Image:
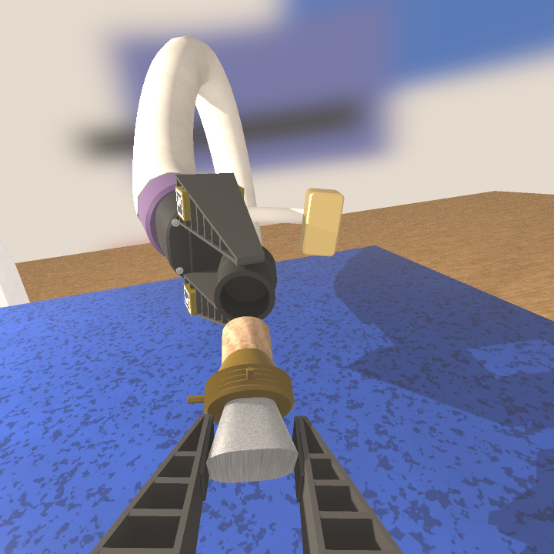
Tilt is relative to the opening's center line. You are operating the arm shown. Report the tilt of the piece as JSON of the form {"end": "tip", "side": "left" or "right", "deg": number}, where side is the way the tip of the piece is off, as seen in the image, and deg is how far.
{"end": "tip", "side": "left", "deg": 6}
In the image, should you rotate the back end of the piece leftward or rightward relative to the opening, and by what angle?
Leftward, 6°
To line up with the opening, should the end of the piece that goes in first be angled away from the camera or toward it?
away
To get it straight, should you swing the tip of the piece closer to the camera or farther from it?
farther
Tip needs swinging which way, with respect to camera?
Away from the camera.
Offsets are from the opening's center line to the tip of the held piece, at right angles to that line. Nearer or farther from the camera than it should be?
farther
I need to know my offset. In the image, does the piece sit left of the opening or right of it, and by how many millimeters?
Right of it, 2 mm
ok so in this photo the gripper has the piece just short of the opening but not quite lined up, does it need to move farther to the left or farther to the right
farther to the left
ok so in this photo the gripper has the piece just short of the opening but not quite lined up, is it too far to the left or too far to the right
too far to the right
